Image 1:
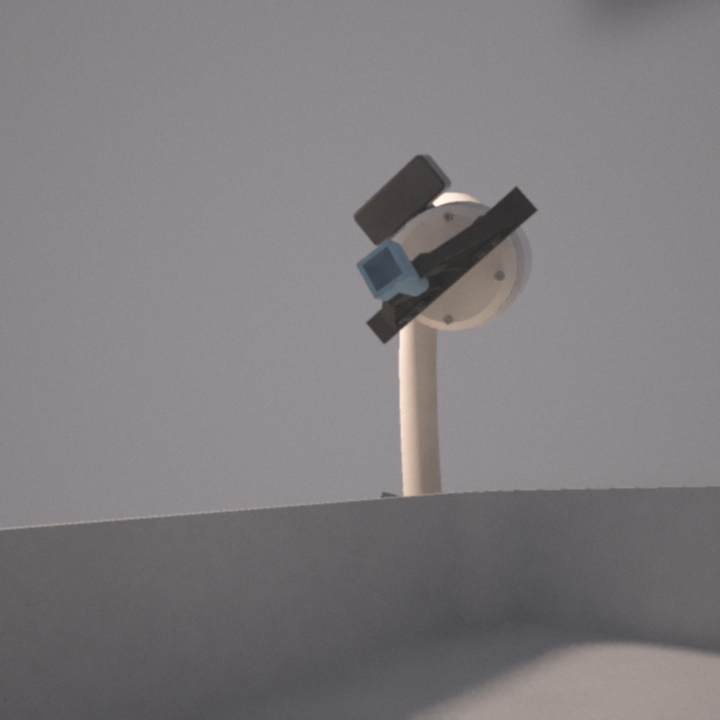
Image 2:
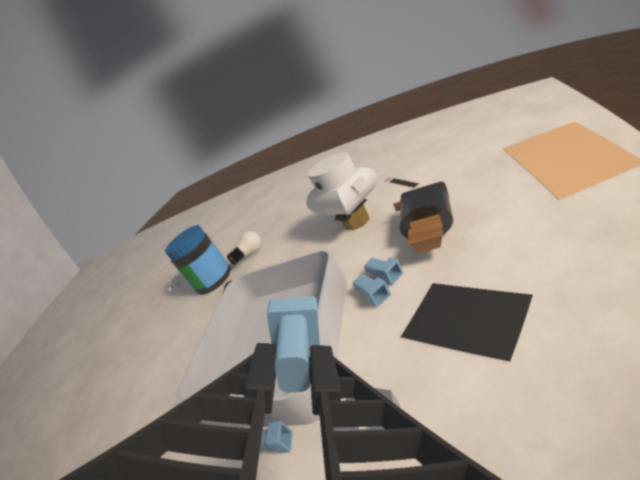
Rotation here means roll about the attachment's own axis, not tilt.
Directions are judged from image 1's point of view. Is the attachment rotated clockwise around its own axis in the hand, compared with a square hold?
yes
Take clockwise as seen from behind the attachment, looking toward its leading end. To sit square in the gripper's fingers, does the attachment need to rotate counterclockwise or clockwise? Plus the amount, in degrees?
clockwise, 7 degrees
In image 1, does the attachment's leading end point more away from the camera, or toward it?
toward
